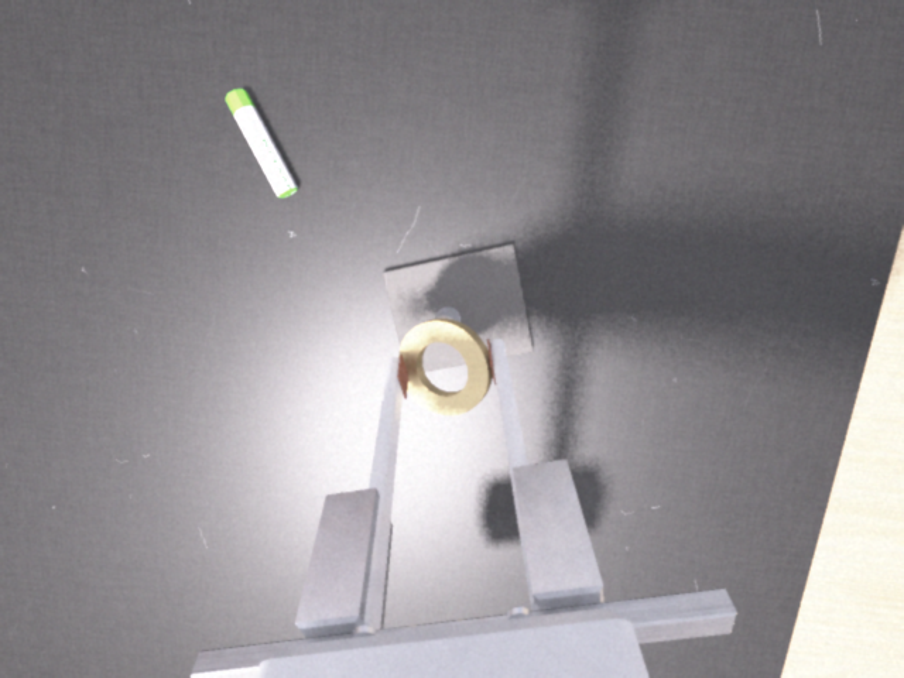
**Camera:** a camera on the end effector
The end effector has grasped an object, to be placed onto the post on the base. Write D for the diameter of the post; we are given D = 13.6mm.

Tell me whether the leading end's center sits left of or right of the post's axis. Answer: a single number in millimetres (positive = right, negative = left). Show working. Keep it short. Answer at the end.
Leading end at [447, 365], post at [444, 329]
Gap along the axis ≈ 22.8 mm
Pushed straight on, it lands at [450, 353]
Its miss has a component of 6.3 px right
Scale that way ≈ 2.06 px/mm
Offset = 6.3 / 2.06 = 3.1 mm
Final answer: 3.1
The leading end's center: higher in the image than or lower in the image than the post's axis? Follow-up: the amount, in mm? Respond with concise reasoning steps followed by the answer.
Leading end at [447, 365], post at [444, 329]
Gap along the axis ≈ 22.8 mm
Pushed straight on, it lands at [450, 353]
Its miss has a component of 23.5 px down in the image
Scale that way ≈ 2.02 px/mm
Offset = 23.5 / 2.02 = 11.6 mm
Final answer: 11.6 mm lower
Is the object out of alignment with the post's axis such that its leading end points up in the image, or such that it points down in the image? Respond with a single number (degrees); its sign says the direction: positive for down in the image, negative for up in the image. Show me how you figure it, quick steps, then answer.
Leading end at [447, 365]
10 mm back along its center line: [437, 372]
If it were straight, that would be at [445, 371]
The difference has a component of 1.9 px down in the image
At about 2.3 px/mm, that's 1.9 / 2.3 = 0.8 mm
Its tail end leans asin(0.8 / 10) = 5° that way, so its leading end points up in the image
Final answer: -5
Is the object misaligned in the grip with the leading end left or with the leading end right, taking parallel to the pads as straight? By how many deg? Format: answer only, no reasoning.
22° right
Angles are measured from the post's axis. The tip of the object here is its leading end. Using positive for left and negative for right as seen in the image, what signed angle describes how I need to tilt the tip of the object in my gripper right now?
21°
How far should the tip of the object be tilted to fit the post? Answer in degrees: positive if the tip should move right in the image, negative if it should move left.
-21°
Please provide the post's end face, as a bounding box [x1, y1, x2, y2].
[430, 315, 458, 343]
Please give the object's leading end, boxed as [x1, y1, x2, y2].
[405, 318, 493, 410]
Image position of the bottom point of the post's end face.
[444, 343]
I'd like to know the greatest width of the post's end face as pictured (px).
28
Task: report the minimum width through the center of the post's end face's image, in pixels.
27
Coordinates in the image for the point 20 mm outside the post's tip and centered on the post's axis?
[440, 338]
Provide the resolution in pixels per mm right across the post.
2.1
